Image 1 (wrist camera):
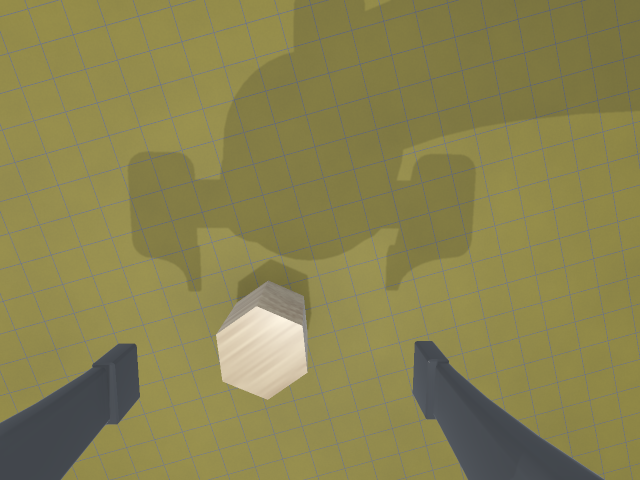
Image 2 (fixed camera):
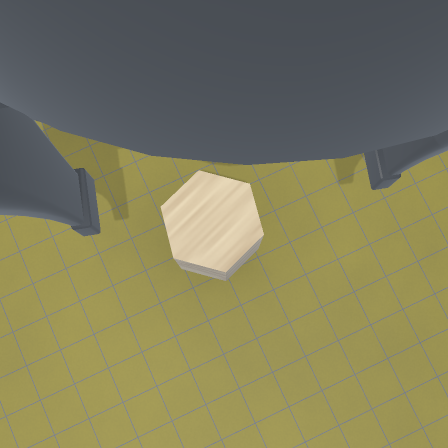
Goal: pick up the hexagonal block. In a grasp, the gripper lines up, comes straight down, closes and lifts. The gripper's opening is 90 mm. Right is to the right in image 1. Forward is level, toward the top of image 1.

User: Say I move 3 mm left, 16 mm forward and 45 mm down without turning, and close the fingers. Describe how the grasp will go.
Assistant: A finger catches its edge, and pushes it aside.
